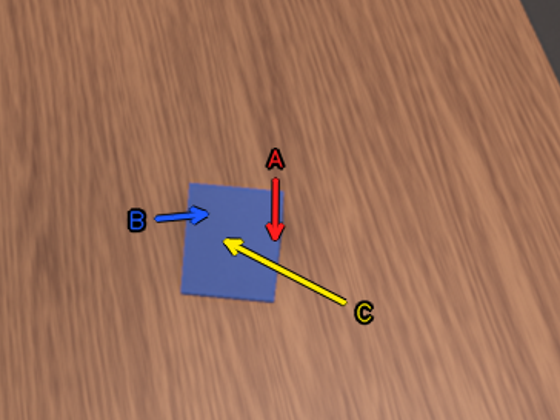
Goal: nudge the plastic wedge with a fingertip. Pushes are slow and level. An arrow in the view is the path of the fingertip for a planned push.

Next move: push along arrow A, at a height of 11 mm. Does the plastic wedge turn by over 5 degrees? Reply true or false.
true
